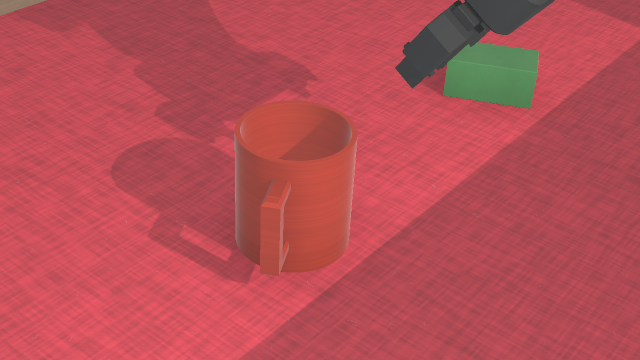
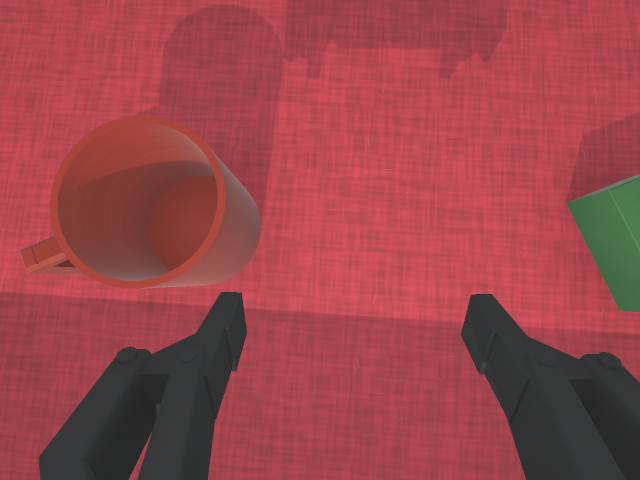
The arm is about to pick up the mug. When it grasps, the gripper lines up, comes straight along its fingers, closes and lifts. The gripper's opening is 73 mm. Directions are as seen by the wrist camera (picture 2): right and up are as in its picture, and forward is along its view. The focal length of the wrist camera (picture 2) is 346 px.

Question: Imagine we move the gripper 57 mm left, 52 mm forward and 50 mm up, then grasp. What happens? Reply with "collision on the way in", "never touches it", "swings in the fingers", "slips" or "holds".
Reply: holds

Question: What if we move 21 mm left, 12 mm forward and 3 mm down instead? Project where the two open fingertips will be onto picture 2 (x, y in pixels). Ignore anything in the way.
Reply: (194, 313) and (393, 315)

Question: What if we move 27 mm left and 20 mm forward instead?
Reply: (188, 301) and (374, 303)

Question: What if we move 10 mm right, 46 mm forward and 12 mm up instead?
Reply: (287, 266) and (444, 267)

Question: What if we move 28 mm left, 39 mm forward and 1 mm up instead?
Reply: (201, 291) and (365, 292)
